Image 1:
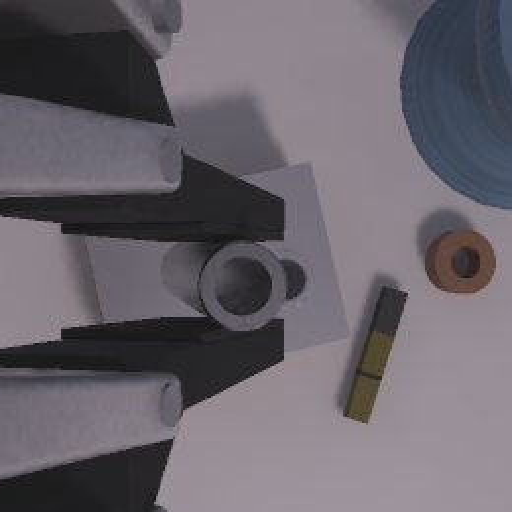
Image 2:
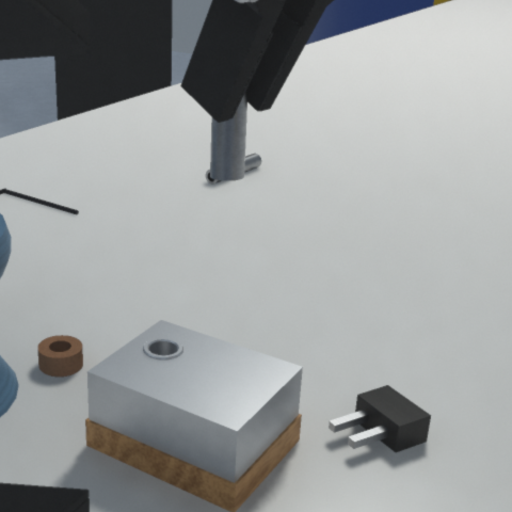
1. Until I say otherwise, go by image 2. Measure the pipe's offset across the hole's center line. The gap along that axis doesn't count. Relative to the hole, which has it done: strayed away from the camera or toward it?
toward
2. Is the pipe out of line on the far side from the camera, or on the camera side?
On the camera side, 25 mm.
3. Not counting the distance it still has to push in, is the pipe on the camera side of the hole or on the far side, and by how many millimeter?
On the camera side, 25 mm.
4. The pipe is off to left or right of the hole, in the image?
Right
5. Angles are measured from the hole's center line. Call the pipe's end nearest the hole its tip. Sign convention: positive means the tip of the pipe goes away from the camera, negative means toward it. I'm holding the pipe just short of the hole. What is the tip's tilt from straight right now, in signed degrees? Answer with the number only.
-3.4
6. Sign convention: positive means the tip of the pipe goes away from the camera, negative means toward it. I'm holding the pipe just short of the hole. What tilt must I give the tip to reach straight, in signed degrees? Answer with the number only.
3.4
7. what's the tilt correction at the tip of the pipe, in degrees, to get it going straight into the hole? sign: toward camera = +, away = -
-3.4°
